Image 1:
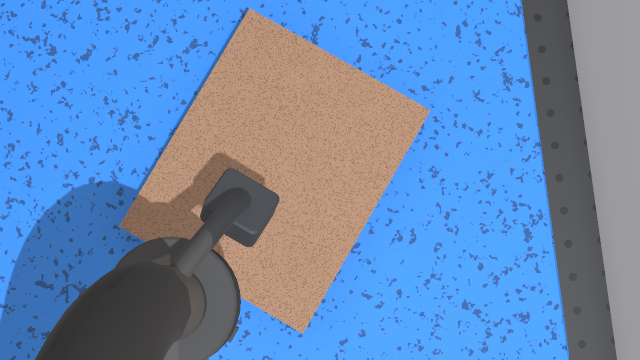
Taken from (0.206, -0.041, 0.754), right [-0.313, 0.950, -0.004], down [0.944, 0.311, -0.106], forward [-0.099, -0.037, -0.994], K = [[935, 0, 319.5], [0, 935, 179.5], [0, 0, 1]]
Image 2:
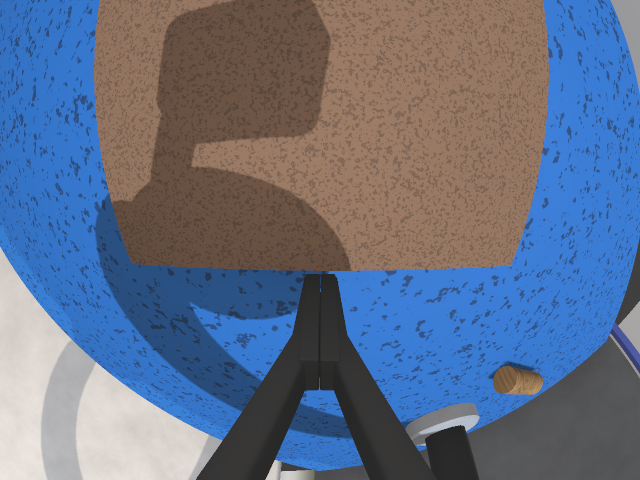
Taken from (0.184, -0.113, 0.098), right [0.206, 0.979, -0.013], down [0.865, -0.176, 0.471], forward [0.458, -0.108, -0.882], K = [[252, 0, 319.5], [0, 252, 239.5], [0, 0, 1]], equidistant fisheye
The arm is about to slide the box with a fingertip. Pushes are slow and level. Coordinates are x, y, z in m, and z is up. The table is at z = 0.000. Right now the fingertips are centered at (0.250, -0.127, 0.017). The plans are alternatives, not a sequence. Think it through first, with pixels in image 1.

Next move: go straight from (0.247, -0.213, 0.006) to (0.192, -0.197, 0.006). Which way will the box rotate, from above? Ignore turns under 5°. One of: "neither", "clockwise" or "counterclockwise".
Center of mass: (276, 169)
Path: (102, 260) to (144, 201)
Looking along the push, its line passes 0.074 m left of the center of mass.
Pushing on the left turns it clockwise.
Answer: clockwise

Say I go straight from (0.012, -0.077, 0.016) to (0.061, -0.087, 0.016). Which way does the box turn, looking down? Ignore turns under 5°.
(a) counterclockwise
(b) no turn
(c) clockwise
Center of mass: (276, 169)
Path: (356, 35) to (325, 88)
Looking along the push, its line passes 0.001 m left of the center of mass.
That leaves almost no lever to turn it.
Answer: b

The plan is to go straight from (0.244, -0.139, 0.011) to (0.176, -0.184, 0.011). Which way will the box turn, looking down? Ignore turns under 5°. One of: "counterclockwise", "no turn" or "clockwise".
Center of mass: (276, 169)
Path: (191, 286) to (165, 187)
Looking along the push, its line passes 0.089 m left of the center of mass.
Pushing on the left turns it clockwise.
Answer: clockwise

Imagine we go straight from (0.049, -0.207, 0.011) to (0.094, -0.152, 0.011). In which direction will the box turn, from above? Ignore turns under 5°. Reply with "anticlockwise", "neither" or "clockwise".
Center of mass: (276, 169)
Path: (190, 31) to (235, 103)
Looking along the push, its line passes 0.001 m left of the center of mass.
That leaves almost no lever to turn it.
Answer: neither
